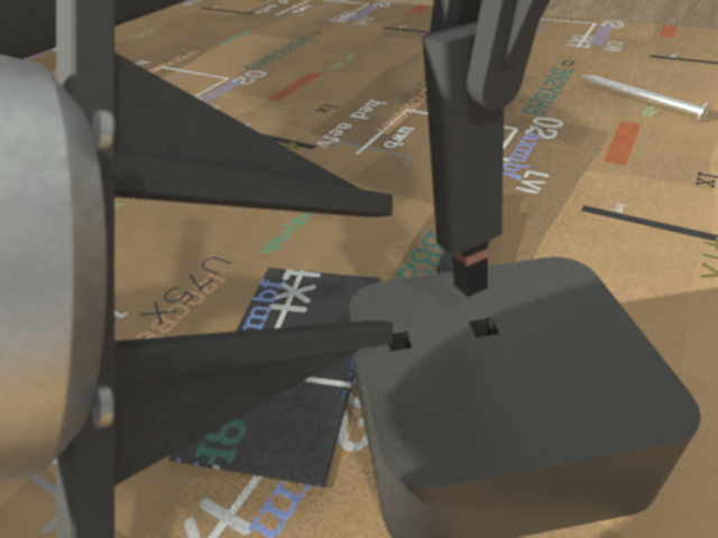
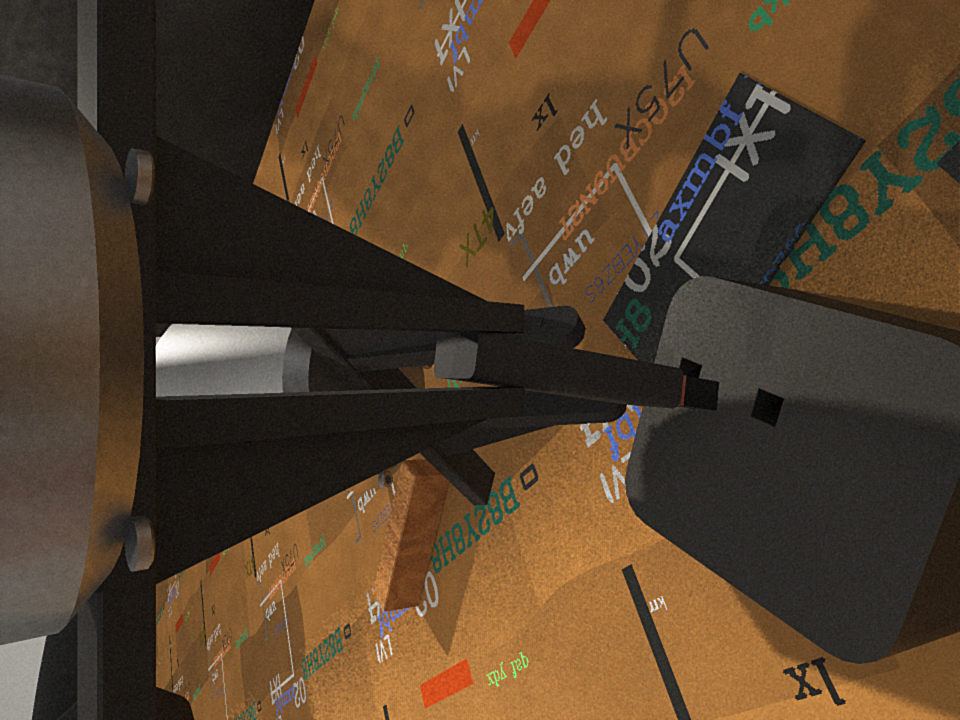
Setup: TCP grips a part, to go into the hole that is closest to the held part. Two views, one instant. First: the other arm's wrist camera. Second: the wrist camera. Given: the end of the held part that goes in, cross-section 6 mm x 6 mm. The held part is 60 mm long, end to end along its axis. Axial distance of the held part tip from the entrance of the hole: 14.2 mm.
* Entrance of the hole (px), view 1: (483, 326)
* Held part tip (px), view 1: (470, 287)
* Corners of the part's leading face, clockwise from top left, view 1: (453, 285), (473, 277), (487, 288), (467, 298)
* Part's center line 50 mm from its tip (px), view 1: (465, 85)
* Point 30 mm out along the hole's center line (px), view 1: (496, 235)
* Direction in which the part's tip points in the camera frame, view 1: [0.14, 0.80, 0.58]
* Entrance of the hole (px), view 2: (766, 407)
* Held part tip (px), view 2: (707, 395)
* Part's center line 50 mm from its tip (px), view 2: (506, 362)
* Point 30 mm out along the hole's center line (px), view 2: (668, 407)
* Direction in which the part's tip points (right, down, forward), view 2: [0.86, 0.14, 0.49]
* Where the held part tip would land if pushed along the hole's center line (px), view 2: (750, 396)
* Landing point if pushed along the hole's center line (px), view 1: (466, 327)

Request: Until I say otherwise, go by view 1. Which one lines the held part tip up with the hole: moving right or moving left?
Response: Right

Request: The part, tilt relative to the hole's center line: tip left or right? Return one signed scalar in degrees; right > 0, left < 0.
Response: 6

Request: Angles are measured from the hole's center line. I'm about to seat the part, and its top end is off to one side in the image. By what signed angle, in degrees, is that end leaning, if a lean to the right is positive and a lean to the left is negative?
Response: -6°

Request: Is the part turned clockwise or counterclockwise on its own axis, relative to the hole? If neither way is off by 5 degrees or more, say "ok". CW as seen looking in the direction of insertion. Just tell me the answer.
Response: Counterclockwise

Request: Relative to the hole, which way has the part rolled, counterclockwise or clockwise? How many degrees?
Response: Counterclockwise, 18 degrees

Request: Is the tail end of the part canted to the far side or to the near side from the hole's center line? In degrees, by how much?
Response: Far side, 3 degrees
